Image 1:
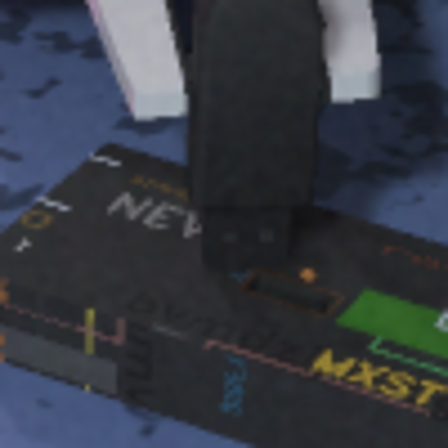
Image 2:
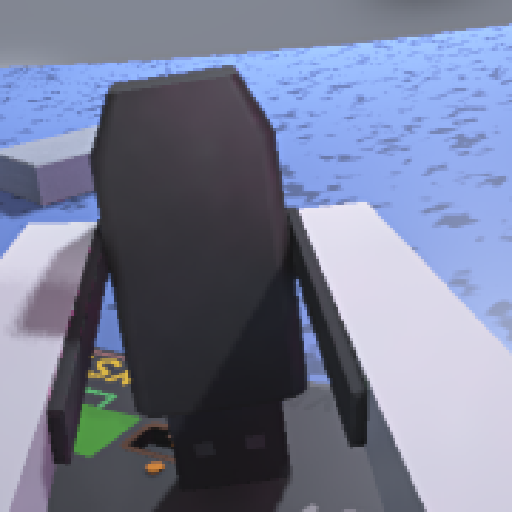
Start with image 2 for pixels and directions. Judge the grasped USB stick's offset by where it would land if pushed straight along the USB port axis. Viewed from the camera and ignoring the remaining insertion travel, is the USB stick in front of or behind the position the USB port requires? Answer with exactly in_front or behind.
in_front
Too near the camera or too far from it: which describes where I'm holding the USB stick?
Too near the camera.
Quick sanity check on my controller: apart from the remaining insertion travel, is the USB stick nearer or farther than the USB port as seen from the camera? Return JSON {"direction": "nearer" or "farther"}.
{"direction": "nearer"}
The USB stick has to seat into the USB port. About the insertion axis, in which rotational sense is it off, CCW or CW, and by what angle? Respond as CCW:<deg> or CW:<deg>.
CCW:34
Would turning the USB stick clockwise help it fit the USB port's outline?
Yes.
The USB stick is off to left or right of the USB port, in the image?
Right
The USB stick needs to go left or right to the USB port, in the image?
Left
